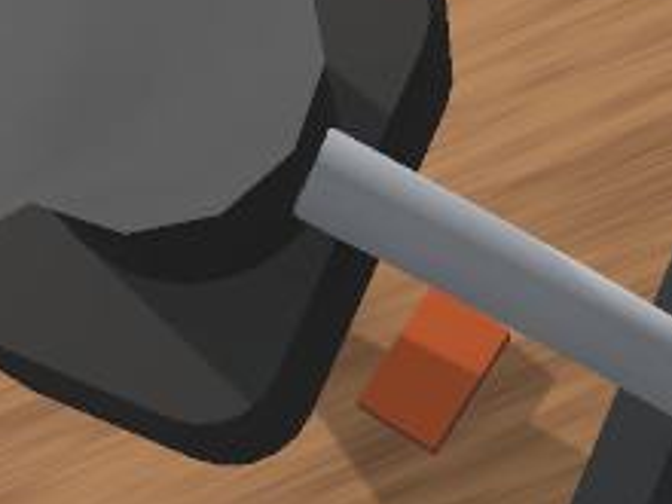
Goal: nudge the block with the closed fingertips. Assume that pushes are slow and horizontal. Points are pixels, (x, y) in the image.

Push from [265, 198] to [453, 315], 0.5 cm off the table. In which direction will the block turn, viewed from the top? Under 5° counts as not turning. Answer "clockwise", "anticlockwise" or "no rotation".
clockwise
